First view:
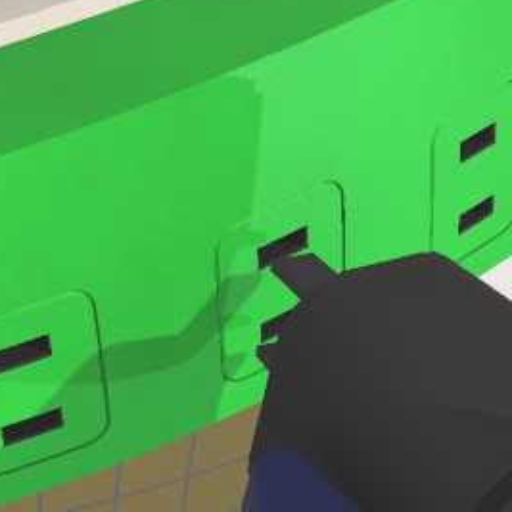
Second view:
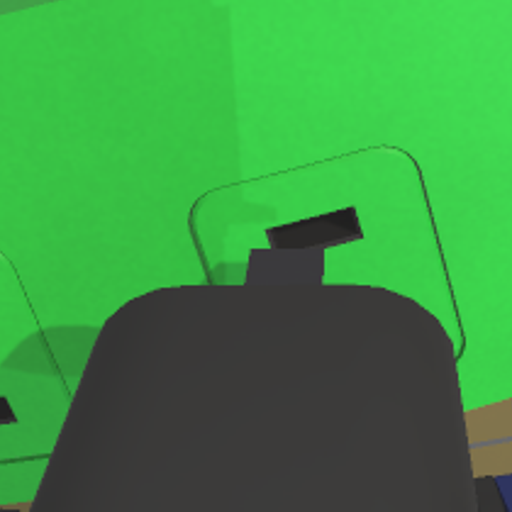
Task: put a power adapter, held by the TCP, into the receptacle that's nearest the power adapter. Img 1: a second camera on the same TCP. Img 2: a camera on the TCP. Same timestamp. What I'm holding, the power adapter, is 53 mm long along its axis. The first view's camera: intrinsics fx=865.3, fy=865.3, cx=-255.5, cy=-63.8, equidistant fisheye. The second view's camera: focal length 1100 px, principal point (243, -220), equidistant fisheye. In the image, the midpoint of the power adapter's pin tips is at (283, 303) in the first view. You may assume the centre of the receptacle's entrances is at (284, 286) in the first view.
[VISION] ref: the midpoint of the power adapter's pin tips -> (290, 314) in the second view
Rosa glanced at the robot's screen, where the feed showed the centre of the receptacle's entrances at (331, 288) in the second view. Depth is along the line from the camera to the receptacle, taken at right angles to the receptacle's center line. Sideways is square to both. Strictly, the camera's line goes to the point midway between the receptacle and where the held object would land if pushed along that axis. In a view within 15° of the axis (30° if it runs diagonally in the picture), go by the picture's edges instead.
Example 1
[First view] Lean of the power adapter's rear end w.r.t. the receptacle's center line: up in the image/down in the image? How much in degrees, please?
Down, 2 degrees
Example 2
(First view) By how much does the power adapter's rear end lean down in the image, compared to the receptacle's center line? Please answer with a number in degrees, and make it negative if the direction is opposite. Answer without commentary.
2
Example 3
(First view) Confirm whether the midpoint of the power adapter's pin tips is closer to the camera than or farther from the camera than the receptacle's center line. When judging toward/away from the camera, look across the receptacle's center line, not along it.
Closer
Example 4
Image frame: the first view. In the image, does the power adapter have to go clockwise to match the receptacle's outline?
No.
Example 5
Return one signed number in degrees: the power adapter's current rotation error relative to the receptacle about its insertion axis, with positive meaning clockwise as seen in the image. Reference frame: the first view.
13
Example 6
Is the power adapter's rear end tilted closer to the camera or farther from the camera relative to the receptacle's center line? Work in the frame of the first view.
Closer
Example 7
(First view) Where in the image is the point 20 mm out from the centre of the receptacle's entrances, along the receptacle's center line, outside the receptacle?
(366, 355)
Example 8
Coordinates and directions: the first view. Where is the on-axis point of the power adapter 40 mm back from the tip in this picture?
(452, 480)
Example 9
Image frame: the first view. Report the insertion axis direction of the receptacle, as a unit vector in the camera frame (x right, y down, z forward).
[0.00, -0.10, 1.00]
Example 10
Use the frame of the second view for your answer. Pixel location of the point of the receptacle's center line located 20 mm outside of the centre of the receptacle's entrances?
(350, 418)
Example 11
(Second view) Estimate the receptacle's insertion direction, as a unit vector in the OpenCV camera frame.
[0.00, -0.10, 1.00]
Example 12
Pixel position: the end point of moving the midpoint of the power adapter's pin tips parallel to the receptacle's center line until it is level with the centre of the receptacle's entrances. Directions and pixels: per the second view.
(287, 282)
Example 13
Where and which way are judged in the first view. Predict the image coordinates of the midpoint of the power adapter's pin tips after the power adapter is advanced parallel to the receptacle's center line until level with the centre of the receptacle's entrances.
(262, 285)
